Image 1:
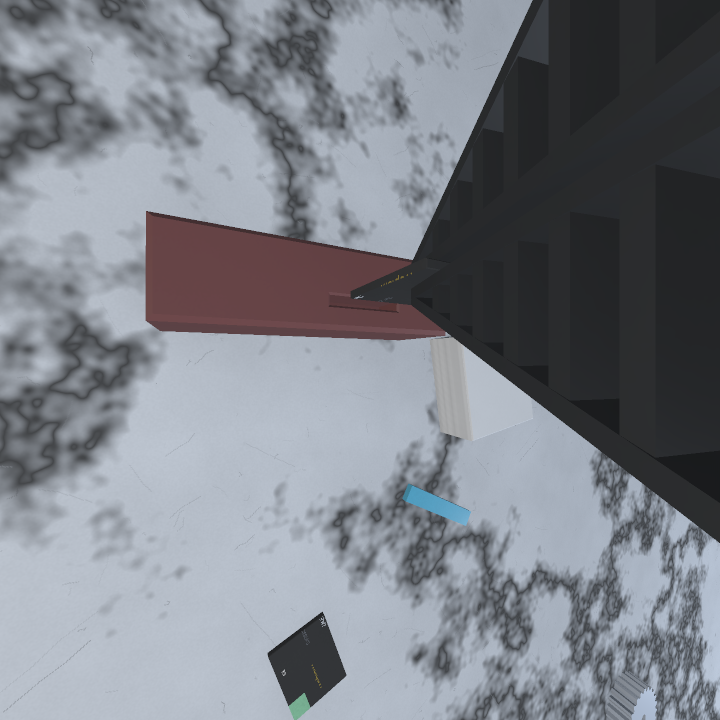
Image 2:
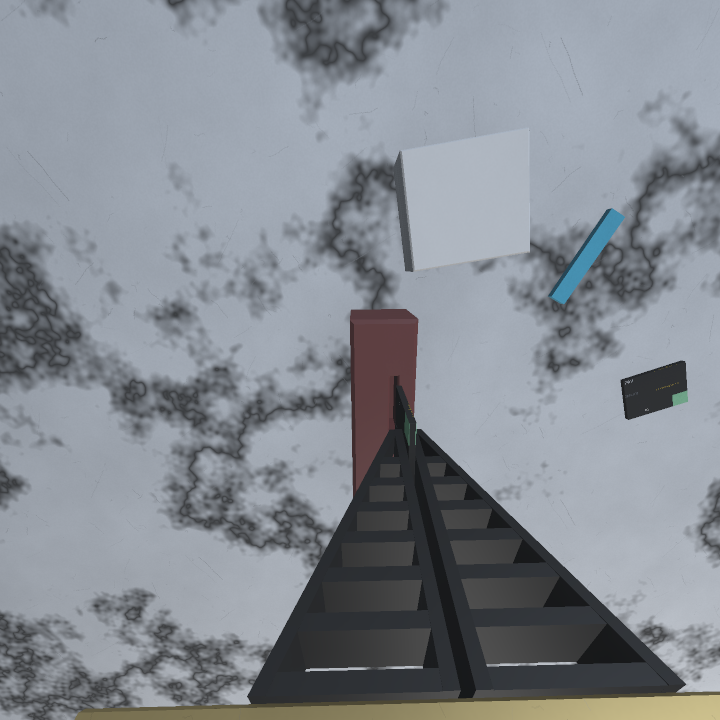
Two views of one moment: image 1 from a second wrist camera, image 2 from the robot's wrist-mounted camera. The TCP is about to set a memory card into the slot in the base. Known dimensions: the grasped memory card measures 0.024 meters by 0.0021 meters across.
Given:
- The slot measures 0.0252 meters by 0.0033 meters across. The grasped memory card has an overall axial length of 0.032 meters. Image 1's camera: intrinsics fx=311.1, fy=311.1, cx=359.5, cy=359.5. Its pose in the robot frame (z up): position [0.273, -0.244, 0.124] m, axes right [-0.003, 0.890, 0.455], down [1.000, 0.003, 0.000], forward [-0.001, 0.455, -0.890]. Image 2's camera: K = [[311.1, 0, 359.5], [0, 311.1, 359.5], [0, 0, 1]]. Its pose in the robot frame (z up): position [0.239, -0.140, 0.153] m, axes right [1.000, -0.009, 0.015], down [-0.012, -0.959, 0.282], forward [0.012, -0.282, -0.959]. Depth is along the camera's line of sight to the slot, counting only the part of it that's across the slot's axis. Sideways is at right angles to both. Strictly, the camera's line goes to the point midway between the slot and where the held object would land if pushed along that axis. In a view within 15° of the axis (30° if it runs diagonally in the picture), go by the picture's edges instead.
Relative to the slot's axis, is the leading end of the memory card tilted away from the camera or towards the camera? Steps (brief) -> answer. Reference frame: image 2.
If it were straight, the memory card would be seen about 27° from end-on
It's seen about 25° from end-on
Its tail end leans 27 - 25 = 2° towards the camera, so its leading end points away from the camera
=> Away
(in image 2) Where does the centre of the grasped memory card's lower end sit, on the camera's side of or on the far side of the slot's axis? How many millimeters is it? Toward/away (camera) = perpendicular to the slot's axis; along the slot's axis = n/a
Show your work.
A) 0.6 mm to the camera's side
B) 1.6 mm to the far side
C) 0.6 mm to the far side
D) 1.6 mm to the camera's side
Image 2: leading end at [398, 414], slot at [393, 404]
Image 1: leading end at [385, 299], slot at [366, 303]
Let g be the gap along the axis, d the offset away from image 2's camera, and s the offset to the right in image 2
s ≈ 0.8 mm
In image 2 it looks 4.2 mm out along the axis: 0.43 g + 0.9 d - 0.01 s = 4.2
In image 1 it looks 6.0 mm out along the axis: 0.5 g - 0.86 d - 0.08 s = 6.0
Solving: g = 11.1 mm, d = -0.6 mm
=> A
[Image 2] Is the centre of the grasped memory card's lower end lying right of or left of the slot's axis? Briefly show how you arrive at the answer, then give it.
Leading end at [398, 414], slot at [393, 404]
Gap along the axis ≈ 11.0 mm
Pushed straight in, it lands at [394, 402]
Its miss has a component of 1.8 px right
Scale that way ≈ 2.38 px/mm
Offset = 1.8 / 2.38 = 0.8 mm
=> Right
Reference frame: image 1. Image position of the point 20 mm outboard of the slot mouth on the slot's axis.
[400, 291]
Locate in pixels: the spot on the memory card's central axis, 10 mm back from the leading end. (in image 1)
[406, 292]
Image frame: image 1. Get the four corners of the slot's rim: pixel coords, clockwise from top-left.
[330, 294], [397, 301], [397, 310], [330, 304]
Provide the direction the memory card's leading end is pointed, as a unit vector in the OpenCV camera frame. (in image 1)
[-0.48, 0.01, 0.88]
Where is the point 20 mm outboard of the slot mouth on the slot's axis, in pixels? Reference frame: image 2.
[399, 428]
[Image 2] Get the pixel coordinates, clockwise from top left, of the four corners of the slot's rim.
[389, 376], [397, 376], [396, 431], [388, 431]
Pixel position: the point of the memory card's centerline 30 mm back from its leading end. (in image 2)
[410, 457]
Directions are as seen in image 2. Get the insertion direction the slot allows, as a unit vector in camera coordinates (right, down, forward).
[-0.01, -0.28, 0.96]
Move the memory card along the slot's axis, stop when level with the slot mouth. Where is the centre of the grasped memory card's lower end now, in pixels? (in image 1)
[368, 304]
